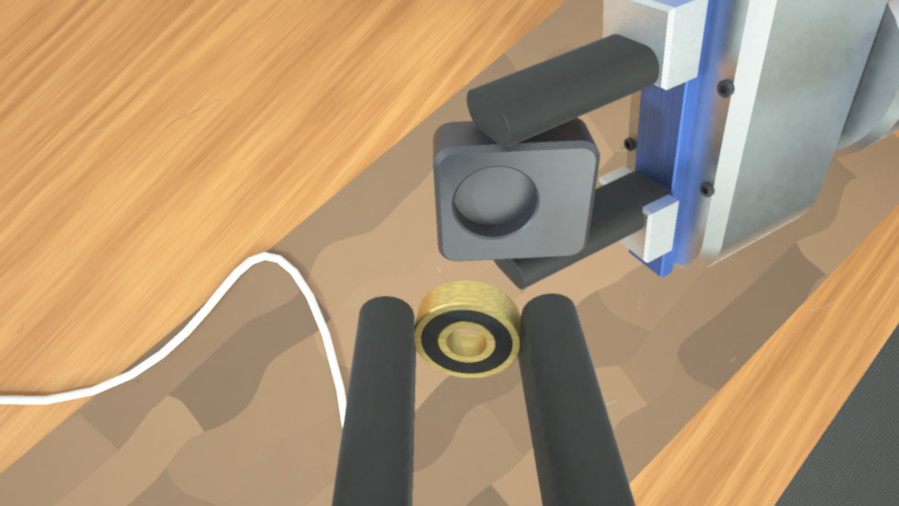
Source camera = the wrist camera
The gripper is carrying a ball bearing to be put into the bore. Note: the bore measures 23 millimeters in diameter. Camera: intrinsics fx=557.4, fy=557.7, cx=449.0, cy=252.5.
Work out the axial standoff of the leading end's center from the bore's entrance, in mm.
43.6 mm
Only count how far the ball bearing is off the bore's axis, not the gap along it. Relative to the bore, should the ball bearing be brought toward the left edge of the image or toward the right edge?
It should be brought toward the right edge.
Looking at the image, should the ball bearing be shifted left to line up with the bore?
No
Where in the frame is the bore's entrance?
(495, 204)
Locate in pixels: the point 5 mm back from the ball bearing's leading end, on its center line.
(467, 337)
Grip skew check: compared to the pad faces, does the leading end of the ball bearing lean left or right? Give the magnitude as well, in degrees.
right, 7°
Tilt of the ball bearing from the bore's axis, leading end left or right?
right
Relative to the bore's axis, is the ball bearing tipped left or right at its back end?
left
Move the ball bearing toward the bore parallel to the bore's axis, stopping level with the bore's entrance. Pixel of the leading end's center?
(459, 206)
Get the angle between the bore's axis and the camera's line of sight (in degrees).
34°
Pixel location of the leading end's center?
(468, 320)
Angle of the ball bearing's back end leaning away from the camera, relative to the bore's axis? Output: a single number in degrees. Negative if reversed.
-2
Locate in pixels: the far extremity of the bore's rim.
(498, 237)
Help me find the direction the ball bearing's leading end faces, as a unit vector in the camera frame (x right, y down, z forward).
[0.10, -0.61, 0.79]
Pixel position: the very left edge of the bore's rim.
(454, 210)
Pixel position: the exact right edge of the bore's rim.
(537, 199)
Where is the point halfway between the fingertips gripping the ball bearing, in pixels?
(467, 332)
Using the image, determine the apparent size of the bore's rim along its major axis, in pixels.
84 px
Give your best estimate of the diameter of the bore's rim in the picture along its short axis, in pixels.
69 px
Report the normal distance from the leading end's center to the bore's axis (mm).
9.8 mm
